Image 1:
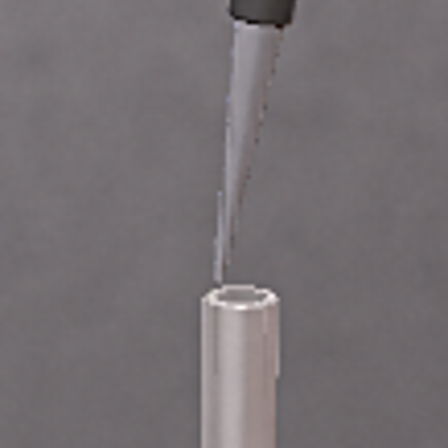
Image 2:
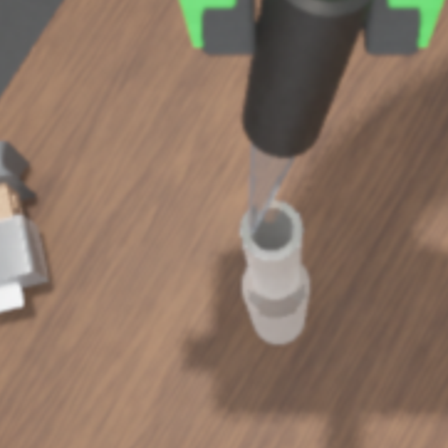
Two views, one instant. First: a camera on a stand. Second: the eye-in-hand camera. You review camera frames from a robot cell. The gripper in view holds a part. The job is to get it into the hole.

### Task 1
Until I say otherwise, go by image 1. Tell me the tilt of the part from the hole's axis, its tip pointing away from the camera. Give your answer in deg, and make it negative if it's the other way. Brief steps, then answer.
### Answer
If it were straight, the part would be seen about 74° from end-on
It's seen about 77° from end-on
Its back end leans 77 - 74 = 3° farther from the camera, so its tip points closer to the camera
Answer: -3
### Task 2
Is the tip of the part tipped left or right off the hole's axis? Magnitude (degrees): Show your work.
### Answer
Tip at [218, 281]
50 mm back along its center line: [257, 35]
If it were straight, that would be at [219, 35]
The difference has a component of 38.0 px right
At about 5.1 px/mm, that's 38.0 / 5.1 = 7.5 mm
Its back end leans asin(7.5 / 50) = 9° that way, so its tip points left
Answer: Left, 9°
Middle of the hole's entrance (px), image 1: [240, 296]
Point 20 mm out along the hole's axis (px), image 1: [241, 198]
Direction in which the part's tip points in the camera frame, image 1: [-0.16, 0.98, 0.09]
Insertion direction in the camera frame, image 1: [-0.01, 0.99, 0.15]
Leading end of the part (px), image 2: [251, 229]
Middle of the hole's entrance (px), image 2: [271, 229]
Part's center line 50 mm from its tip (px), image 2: [278, 131]
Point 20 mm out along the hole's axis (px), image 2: [269, 205]
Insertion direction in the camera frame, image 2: [0.00, 0.12, 0.99]
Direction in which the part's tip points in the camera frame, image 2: [-0.14, 0.20, 0.97]
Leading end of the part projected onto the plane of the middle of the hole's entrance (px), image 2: [252, 232]
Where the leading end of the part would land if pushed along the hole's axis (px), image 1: [217, 295]
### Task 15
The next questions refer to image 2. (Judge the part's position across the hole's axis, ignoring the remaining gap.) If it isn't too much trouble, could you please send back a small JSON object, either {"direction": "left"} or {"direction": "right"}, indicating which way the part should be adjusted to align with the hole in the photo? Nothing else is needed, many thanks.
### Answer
{"direction": "right"}
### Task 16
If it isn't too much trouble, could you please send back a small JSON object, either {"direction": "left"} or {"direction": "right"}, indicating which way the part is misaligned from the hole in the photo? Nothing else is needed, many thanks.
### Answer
{"direction": "left"}
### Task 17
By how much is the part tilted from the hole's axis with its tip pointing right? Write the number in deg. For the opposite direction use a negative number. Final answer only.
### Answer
-8
